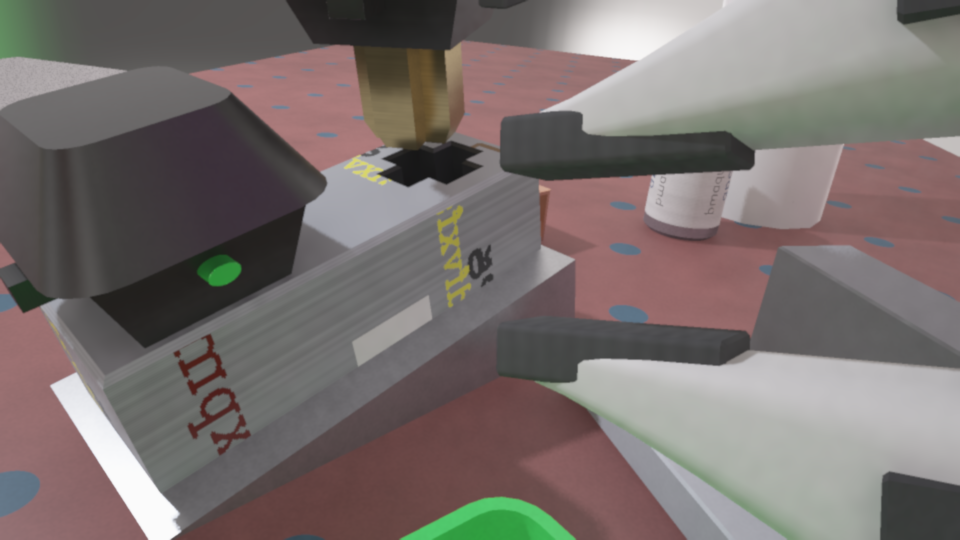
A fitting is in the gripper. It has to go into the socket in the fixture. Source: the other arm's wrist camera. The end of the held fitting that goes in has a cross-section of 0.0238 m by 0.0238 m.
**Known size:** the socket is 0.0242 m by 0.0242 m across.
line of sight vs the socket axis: 66.1 degrees
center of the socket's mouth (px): (431, 162)

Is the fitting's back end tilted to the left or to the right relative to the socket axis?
right

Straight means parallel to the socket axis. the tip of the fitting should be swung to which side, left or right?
right

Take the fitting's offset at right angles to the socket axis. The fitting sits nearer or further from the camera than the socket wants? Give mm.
Further, 8.1 mm.

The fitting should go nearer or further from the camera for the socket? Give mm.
Nearer, 8.1 mm.
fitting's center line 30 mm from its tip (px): (404, 15)
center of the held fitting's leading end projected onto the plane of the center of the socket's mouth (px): (418, 151)
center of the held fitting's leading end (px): (416, 134)
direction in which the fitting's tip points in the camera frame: [0.04, 0.83, 0.55]

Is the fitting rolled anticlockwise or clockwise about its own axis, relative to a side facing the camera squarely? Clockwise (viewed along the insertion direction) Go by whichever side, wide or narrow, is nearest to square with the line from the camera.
clockwise

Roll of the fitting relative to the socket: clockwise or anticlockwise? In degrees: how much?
anticlockwise, 26.6 degrees

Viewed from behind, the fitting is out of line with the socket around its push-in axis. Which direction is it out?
Counterclockwise
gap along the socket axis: 4.8 mm
